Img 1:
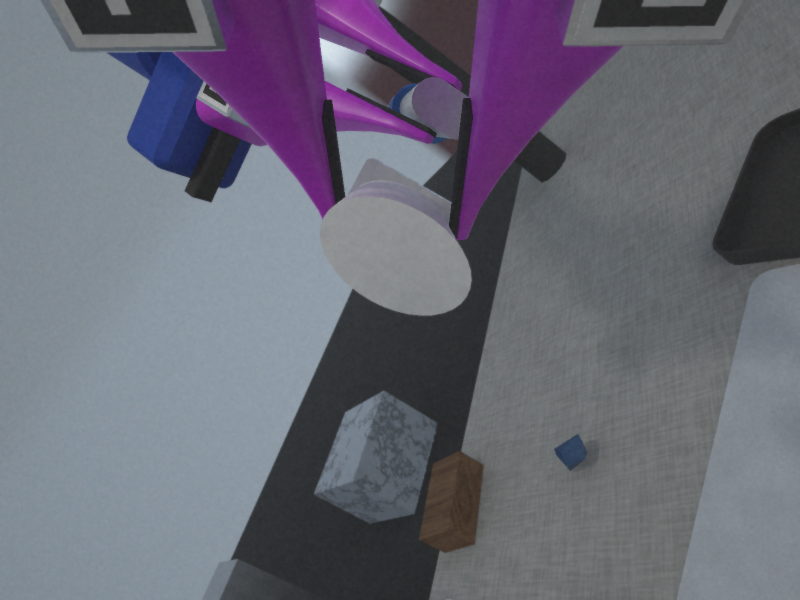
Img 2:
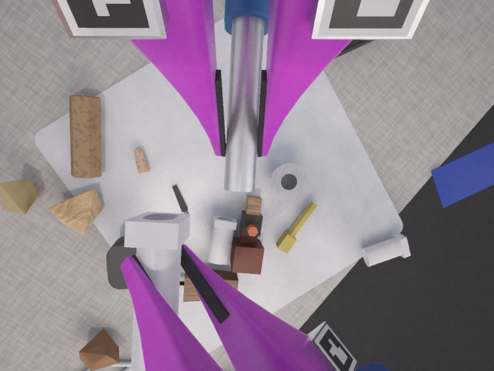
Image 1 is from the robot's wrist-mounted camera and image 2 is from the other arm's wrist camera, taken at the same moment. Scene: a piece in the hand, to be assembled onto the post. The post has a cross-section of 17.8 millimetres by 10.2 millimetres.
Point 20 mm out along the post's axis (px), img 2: (236, 245)

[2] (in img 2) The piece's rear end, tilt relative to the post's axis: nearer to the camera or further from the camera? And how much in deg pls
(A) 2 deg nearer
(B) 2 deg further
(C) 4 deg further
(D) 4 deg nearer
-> D

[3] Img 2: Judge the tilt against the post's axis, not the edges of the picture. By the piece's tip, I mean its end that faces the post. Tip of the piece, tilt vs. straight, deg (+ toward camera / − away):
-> -4°
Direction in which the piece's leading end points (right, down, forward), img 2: [0.05, -1.00, -0.01]

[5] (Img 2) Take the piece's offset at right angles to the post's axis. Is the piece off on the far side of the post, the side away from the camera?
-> Yes
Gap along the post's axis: 11.4 mm
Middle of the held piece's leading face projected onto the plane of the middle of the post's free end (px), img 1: (397, 208)

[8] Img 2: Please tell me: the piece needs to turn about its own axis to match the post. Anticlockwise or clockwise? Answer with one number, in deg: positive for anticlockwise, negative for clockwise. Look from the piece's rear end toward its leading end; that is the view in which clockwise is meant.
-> -3

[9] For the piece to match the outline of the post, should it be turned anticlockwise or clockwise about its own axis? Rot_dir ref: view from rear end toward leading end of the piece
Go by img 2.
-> Clockwise
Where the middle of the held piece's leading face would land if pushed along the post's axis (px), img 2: (162, 183)

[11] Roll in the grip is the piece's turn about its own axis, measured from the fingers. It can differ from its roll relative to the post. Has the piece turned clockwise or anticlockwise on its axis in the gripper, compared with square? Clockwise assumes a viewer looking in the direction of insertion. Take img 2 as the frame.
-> Clockwise
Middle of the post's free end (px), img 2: (239, 188)
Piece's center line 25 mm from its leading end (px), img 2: (157, 288)
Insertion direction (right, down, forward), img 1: [-0.03, -0.29, 0.96]
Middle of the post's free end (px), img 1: (446, 108)
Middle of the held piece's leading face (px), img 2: (161, 216)
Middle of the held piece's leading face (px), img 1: (399, 215)
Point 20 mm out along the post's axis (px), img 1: (459, 105)

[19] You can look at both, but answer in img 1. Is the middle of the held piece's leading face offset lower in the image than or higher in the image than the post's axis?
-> Lower

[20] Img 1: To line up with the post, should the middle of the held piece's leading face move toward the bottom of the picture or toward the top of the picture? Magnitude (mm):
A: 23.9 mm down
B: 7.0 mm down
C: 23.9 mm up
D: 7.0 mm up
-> C
